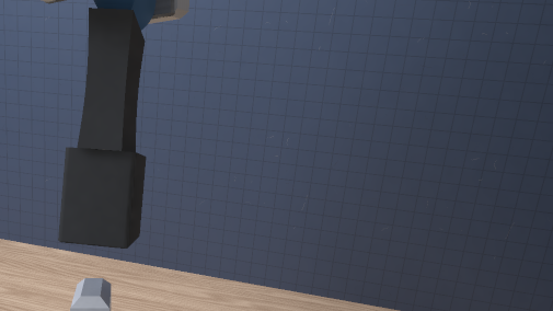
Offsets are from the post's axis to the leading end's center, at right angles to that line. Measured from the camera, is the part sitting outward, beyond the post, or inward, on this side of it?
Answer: Outward
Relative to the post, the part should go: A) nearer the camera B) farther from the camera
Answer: A
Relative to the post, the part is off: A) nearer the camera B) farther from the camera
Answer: B
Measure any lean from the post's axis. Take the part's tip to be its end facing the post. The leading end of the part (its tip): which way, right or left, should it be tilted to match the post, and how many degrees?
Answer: Right, 5°
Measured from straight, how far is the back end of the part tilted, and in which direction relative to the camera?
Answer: 5°, away from the camera
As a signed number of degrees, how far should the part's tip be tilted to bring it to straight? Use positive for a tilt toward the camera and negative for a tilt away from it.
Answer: -5°
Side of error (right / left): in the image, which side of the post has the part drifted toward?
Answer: Right
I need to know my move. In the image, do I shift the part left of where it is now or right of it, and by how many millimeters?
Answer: Left of it, 2 mm
